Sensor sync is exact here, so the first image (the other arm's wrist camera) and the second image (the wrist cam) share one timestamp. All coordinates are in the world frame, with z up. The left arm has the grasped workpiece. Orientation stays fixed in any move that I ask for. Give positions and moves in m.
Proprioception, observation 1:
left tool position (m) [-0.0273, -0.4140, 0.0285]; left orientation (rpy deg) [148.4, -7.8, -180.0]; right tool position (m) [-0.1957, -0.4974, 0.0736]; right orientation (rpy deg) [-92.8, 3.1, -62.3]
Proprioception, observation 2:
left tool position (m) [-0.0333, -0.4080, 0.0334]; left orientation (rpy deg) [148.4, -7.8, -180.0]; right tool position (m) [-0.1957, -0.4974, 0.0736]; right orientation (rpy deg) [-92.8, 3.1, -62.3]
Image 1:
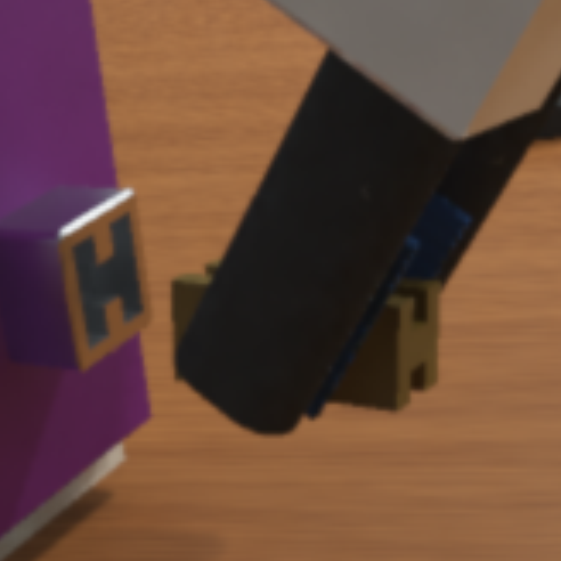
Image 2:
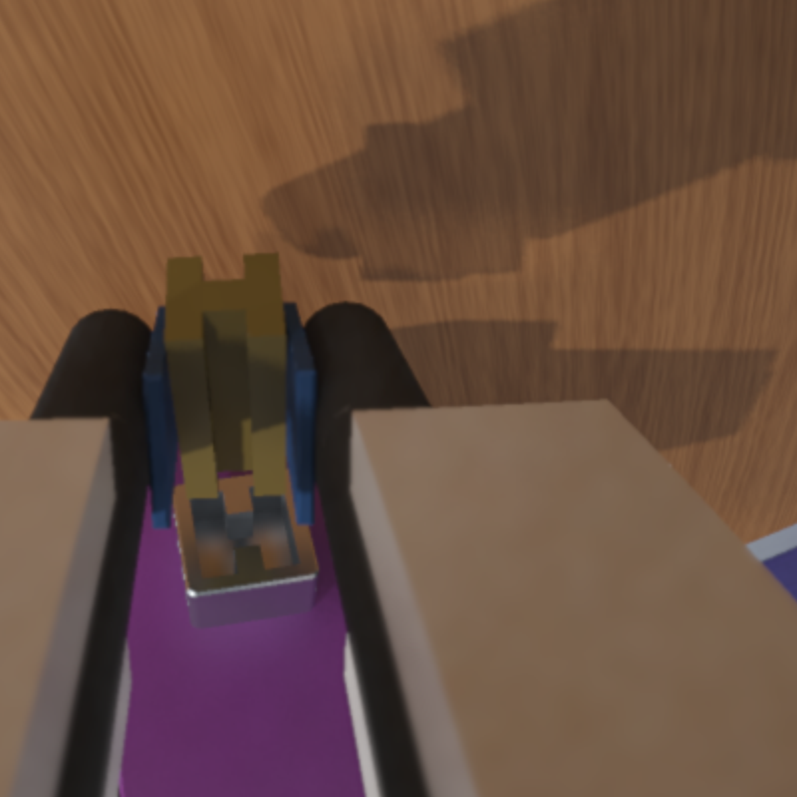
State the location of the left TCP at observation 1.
[-0.0273, -0.4140, 0.0285]
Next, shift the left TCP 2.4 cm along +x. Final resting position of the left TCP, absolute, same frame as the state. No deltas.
[-0.0093, -0.4080, 0.0334]
